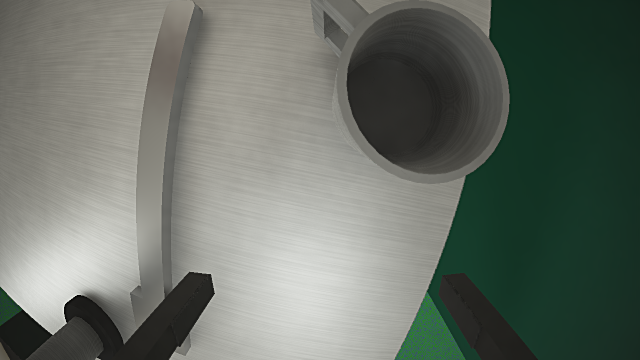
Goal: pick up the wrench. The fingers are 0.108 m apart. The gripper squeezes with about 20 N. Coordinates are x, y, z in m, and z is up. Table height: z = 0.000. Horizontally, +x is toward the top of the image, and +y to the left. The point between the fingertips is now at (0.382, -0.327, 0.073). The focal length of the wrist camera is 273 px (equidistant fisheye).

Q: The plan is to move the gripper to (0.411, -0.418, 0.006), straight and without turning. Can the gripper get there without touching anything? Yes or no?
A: Yes

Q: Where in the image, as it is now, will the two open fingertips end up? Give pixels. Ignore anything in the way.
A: (384, 194) and (515, 192)

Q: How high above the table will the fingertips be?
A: 0.006 m
